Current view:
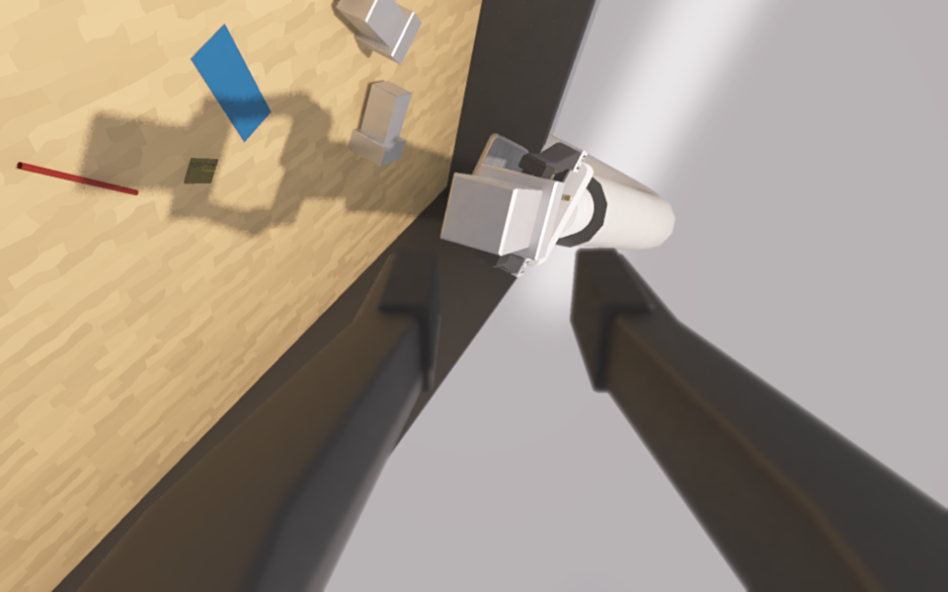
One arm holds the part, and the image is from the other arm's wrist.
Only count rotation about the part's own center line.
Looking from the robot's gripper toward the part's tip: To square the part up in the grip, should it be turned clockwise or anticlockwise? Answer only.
Anticlockwise

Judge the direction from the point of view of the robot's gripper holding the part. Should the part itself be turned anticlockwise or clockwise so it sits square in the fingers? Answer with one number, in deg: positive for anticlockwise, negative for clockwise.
13.7

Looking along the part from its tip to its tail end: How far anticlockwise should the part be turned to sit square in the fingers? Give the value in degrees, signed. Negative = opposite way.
-13.7
